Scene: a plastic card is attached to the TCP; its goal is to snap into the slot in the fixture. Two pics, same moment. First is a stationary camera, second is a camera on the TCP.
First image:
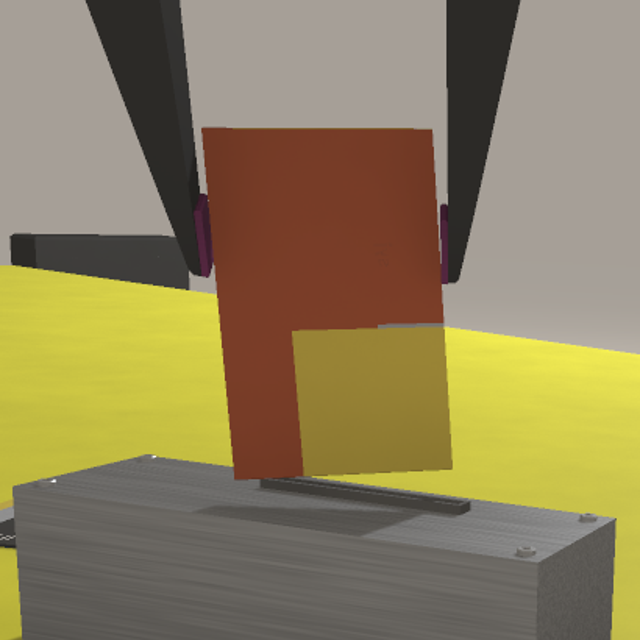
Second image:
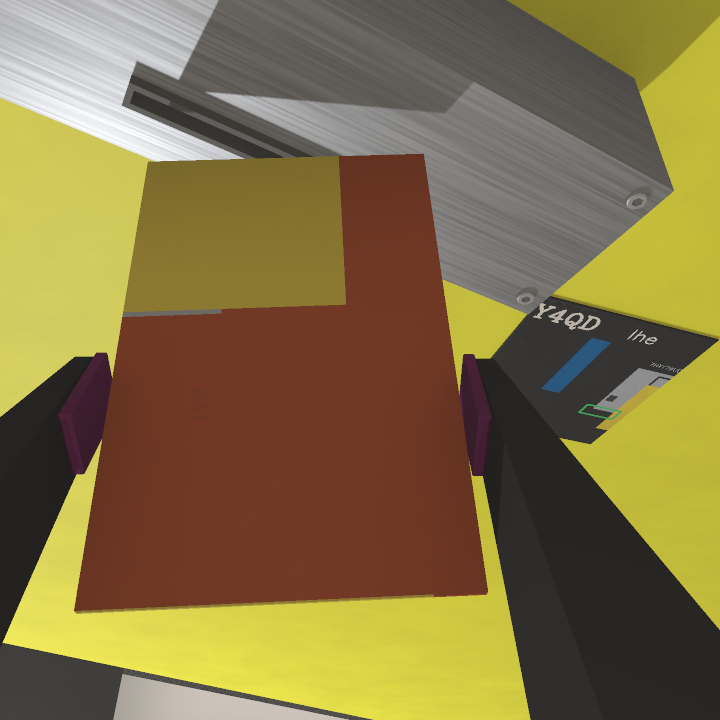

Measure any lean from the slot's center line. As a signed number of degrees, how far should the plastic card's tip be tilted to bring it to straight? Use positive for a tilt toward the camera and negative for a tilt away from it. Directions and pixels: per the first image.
-3°
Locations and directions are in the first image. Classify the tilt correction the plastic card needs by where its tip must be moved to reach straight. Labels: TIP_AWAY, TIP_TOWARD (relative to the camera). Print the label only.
TIP_AWAY
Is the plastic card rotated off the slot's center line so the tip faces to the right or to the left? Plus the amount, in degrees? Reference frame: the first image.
4° right
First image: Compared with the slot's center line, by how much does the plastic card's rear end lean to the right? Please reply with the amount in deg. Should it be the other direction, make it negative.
-4
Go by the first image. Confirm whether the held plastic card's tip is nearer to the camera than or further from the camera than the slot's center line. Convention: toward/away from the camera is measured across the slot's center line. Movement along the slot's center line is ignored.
Nearer
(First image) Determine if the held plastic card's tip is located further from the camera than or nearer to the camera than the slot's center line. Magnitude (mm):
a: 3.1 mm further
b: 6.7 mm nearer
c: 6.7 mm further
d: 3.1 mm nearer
d
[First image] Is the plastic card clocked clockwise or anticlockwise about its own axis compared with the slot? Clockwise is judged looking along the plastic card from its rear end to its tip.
Anticlockwise
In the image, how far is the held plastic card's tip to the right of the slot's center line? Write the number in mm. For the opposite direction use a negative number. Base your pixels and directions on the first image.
-4.5
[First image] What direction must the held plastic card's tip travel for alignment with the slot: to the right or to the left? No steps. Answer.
Right
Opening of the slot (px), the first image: x=363, y=489
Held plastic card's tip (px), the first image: x=345, y=474
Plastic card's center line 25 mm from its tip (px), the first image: x=338, y=377
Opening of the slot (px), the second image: x=268, y=157
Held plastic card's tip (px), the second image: x=286, y=158
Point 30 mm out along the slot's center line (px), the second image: x=253, y=264
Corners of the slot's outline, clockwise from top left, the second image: x=134, y=90, x=390, y=204, x=383, y=213, x=129, y=103
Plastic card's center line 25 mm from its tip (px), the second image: x=286, y=254
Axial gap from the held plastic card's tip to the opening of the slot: 4.7 mm
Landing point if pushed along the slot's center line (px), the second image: x=288, y=143
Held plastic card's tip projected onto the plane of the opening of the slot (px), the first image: x=345, y=492
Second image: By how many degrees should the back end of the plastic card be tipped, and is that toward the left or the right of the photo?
4°, toward the left.
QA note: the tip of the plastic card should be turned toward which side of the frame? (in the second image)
Right
